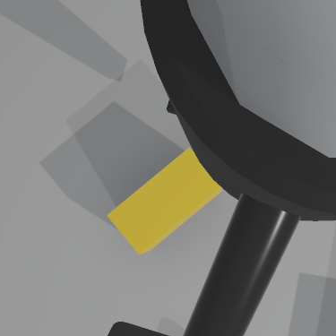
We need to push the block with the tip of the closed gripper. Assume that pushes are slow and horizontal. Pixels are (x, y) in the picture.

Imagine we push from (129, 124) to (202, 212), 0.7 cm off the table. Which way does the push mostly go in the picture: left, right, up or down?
down

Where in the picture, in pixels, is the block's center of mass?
(168, 202)

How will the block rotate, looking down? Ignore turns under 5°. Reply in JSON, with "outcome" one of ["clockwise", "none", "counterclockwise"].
{"outcome": "clockwise"}
